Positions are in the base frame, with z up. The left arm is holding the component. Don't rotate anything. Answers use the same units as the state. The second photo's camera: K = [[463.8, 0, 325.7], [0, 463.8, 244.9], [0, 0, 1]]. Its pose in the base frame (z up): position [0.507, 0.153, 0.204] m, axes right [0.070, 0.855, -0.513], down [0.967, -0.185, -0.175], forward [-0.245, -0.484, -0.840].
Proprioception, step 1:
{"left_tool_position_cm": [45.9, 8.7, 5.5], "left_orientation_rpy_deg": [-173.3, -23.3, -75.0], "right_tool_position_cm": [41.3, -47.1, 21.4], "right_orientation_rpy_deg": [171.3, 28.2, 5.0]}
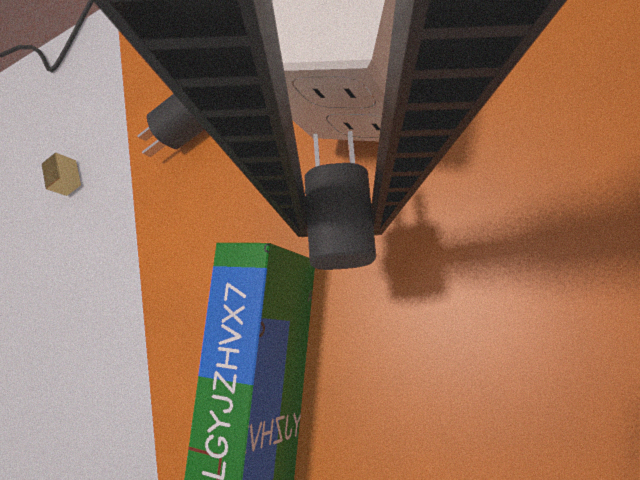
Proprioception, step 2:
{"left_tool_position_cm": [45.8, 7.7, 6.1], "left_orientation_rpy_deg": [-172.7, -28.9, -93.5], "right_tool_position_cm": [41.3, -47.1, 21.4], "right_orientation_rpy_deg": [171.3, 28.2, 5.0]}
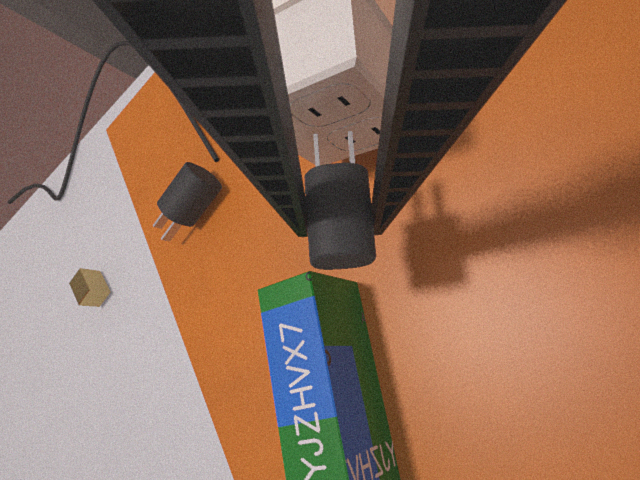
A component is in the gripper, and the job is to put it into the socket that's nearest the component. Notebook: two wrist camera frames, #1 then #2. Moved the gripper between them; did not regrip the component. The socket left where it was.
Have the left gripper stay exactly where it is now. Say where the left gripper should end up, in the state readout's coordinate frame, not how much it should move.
[45.8, 7.7, 6.1]
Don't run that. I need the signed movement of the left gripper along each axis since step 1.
[-0.1, -1.0, 0.6]
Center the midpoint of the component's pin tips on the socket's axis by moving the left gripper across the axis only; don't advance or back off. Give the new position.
[45.8, 7.7, 6.2]
